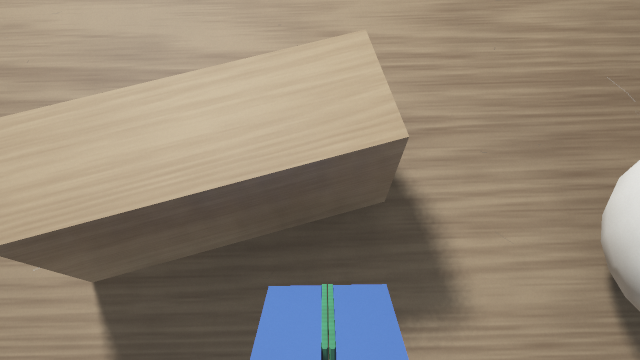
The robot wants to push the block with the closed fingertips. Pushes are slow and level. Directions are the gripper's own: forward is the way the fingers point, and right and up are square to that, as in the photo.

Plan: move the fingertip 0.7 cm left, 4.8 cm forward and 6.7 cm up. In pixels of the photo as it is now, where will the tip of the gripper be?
(301, 60)

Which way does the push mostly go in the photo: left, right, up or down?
up

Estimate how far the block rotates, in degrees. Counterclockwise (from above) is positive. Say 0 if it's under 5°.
42

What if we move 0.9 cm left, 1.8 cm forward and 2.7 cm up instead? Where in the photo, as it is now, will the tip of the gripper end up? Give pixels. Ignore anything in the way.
(293, 200)

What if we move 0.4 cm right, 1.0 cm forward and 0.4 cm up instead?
(339, 281)
